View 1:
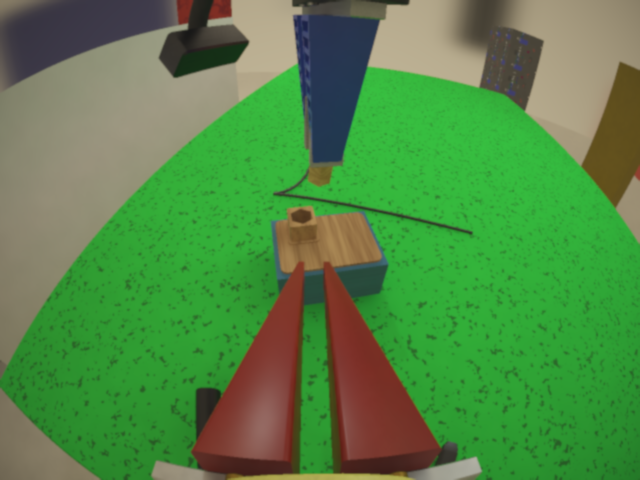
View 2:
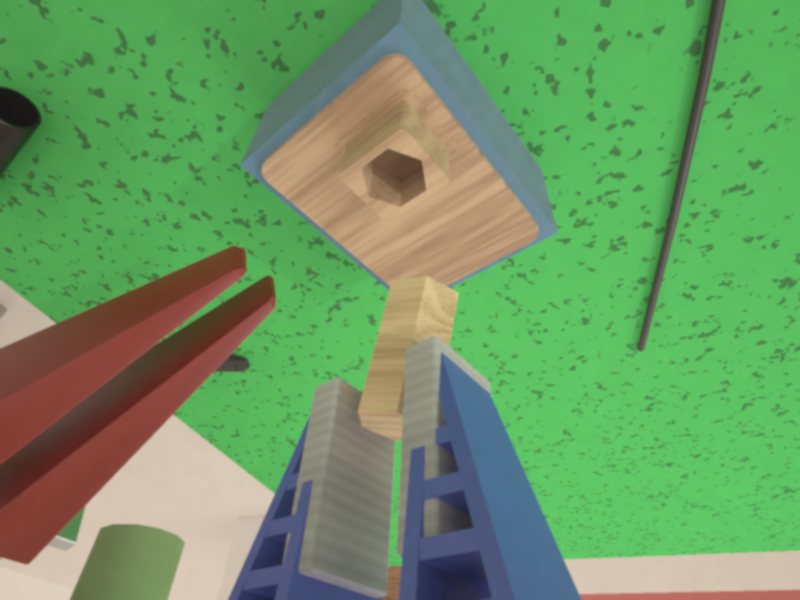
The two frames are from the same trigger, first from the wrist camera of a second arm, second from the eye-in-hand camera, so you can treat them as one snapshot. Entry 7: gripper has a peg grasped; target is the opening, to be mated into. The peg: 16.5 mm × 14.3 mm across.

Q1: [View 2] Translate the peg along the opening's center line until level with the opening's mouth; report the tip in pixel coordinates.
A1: [425, 209]
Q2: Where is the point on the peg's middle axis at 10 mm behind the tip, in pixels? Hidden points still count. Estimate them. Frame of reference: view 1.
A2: [320, 167]
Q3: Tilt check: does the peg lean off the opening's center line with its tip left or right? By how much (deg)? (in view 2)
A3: Right, 9°
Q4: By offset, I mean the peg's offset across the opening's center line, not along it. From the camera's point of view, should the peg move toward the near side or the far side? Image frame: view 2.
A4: Toward the near side.
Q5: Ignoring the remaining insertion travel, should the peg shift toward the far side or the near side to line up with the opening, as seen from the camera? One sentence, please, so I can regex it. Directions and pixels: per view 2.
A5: It should shift toward the near side.
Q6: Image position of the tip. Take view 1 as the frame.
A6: [319, 178]
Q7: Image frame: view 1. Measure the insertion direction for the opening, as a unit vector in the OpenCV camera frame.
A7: [-0.02, 0.72, 0.70]
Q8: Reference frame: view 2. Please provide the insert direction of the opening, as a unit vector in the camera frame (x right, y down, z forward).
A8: [0.05, -0.74, 0.67]
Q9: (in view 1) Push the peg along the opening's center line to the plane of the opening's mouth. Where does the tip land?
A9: [318, 213]
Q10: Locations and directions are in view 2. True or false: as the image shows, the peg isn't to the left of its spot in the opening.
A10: True
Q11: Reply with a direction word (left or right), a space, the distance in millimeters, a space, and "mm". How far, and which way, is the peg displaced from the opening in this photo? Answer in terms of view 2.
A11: right 8 mm
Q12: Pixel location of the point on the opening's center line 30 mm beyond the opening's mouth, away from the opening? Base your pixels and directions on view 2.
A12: [386, 262]
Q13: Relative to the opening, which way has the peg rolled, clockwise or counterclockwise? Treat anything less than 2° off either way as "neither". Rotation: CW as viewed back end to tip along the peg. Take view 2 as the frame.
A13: Clockwise
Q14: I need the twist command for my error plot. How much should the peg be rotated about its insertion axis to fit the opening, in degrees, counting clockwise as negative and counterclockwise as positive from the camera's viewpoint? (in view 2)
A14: 13°
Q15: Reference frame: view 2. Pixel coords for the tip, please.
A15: [424, 294]
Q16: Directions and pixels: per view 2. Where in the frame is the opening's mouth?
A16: [394, 179]
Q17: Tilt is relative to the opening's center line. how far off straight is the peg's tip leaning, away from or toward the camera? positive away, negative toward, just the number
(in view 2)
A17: -11°
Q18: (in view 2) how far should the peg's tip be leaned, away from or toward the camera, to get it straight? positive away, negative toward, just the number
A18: +11°
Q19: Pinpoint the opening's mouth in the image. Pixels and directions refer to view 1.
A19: [301, 216]
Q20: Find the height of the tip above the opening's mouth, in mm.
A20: 30 mm
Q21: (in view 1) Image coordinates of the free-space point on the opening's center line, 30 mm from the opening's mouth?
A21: [300, 180]
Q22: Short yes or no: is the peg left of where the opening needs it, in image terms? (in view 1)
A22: No
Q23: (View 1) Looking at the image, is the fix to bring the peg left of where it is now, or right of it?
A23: The fix is to bring it left.
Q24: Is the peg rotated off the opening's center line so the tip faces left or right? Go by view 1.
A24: Left
